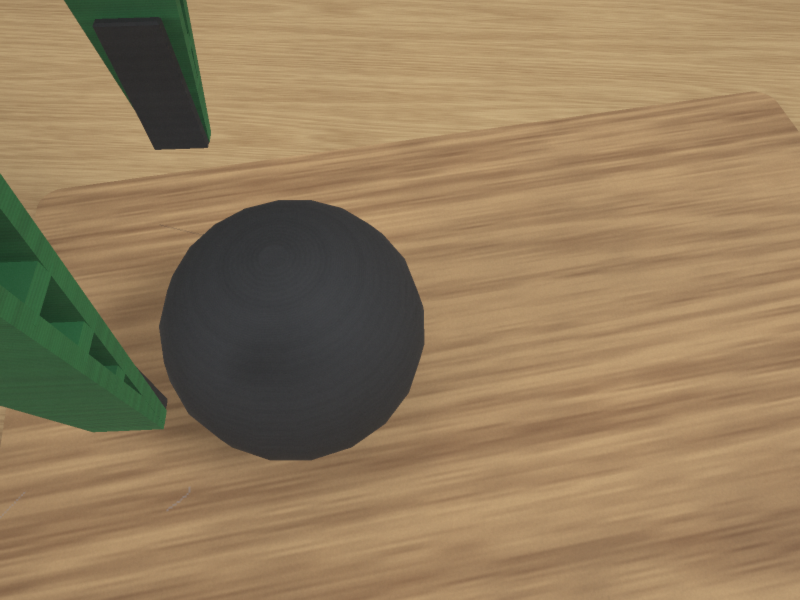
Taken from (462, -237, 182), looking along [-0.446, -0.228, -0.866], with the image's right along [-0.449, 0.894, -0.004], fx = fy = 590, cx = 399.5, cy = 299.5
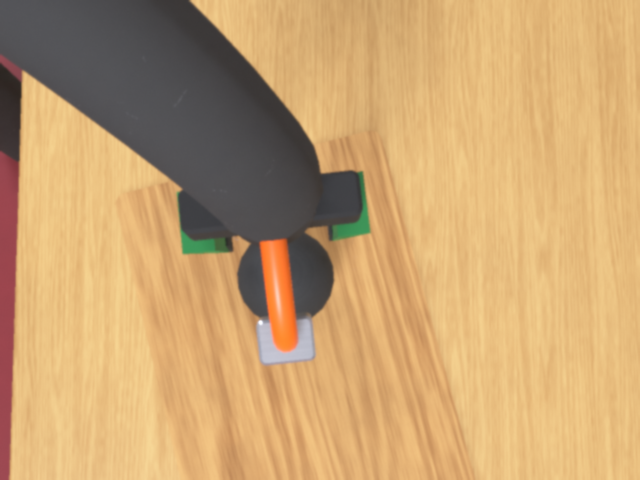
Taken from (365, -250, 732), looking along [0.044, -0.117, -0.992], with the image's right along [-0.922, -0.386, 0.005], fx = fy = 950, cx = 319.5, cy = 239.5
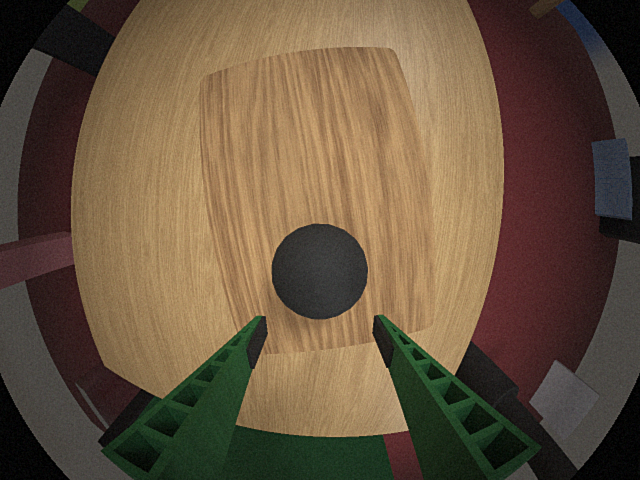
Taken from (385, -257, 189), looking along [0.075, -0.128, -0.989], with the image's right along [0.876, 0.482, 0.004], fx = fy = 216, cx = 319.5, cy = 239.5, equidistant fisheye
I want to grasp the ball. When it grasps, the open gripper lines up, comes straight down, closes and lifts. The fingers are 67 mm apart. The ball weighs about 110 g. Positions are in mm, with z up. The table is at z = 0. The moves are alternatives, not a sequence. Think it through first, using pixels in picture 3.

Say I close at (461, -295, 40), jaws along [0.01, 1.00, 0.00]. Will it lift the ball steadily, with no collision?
Open fingertips: (358, 334) and (405, 265)
Their height above the table: 40 mm
Way in: clear.
Between the pads: nothing. They close 12 mm to the side of it.
Answer: No

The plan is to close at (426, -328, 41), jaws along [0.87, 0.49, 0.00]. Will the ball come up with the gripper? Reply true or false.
Open fingertips: (277, 316) and (363, 315)
Their height above the table: 41 mm
Way in: clear.
The fingers overlap it by 16 mm from their tips.
They meet a corner or a slope.
That's too steep for friction to hold.
Answer: false
